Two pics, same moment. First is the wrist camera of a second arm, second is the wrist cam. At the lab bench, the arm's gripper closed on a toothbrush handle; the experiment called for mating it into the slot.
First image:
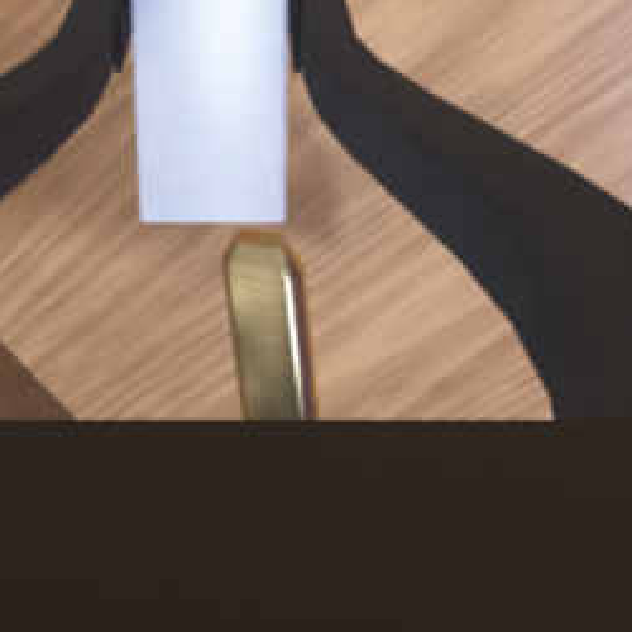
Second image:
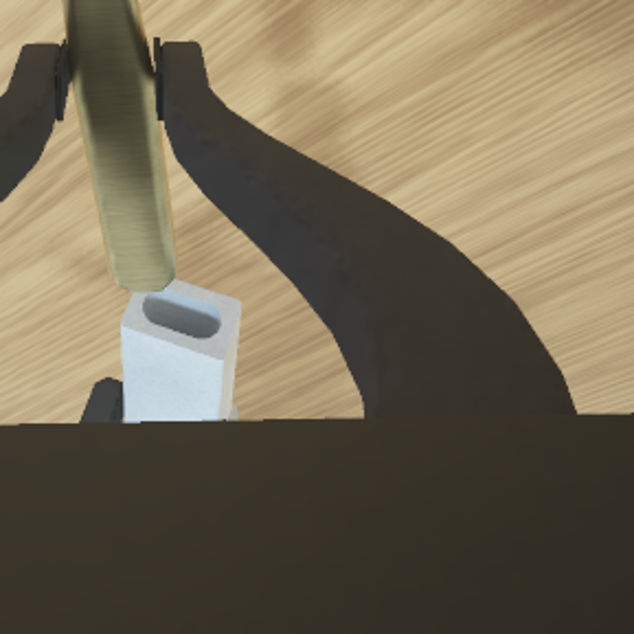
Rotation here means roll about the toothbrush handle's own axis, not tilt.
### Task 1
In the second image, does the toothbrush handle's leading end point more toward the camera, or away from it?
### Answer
away
